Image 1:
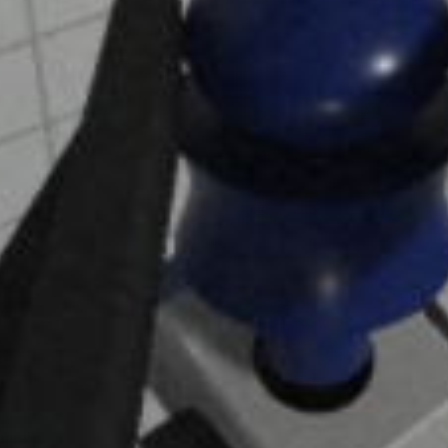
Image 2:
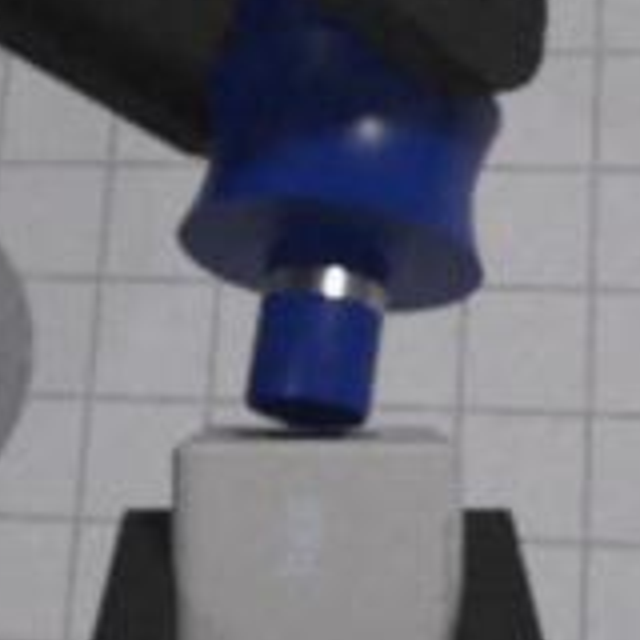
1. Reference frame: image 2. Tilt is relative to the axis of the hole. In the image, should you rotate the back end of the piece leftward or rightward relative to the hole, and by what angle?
Leftward, 8.3°

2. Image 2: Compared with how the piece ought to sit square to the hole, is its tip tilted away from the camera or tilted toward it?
Toward it

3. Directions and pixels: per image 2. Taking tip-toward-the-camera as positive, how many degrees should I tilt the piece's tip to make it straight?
-17.1 degrees

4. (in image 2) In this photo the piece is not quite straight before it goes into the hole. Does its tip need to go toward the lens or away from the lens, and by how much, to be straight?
Away from the lens, 17.1°
